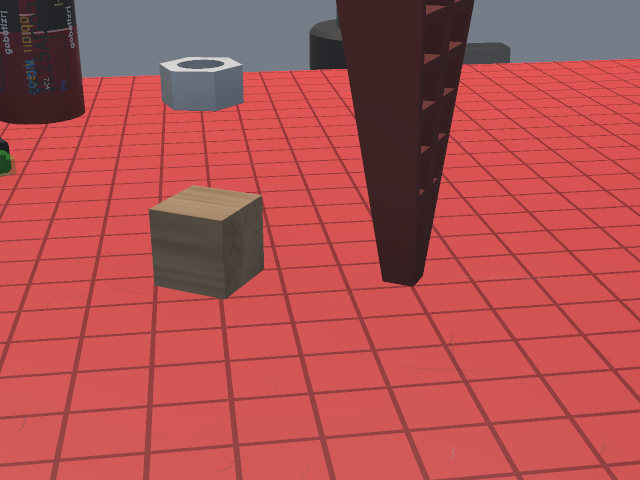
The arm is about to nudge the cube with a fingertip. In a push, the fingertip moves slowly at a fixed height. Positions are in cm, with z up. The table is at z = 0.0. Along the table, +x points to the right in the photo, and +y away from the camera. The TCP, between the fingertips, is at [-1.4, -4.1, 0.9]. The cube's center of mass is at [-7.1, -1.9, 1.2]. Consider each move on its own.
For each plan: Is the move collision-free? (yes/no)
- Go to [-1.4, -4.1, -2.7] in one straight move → no
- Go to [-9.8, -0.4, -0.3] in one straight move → no
